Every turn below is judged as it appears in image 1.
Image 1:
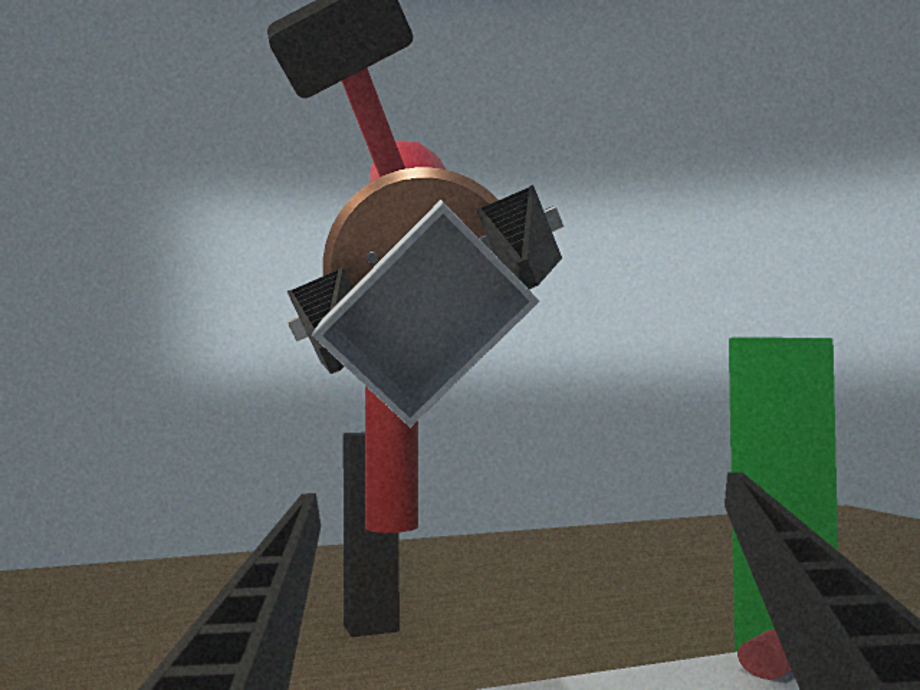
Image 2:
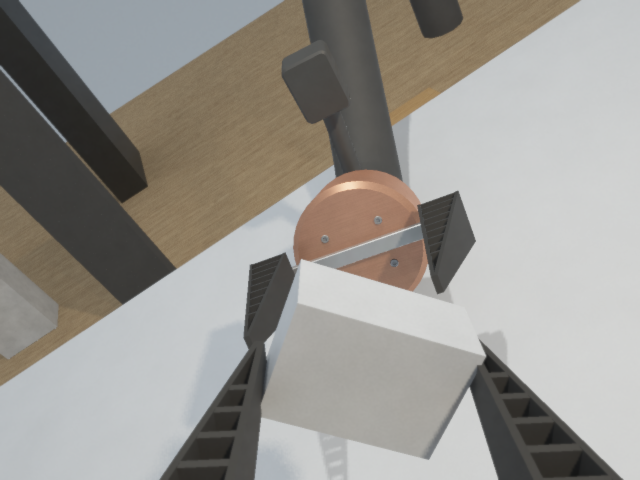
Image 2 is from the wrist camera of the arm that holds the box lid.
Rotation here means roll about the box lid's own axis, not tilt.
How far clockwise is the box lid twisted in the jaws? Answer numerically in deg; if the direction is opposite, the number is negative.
-22
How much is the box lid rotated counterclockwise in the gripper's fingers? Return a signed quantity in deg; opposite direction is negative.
22
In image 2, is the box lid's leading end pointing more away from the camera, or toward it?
away
